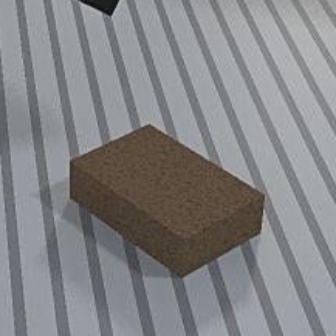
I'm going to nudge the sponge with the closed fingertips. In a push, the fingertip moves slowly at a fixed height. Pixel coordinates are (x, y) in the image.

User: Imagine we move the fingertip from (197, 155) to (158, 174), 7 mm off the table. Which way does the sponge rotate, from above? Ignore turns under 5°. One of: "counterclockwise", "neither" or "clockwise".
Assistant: counterclockwise
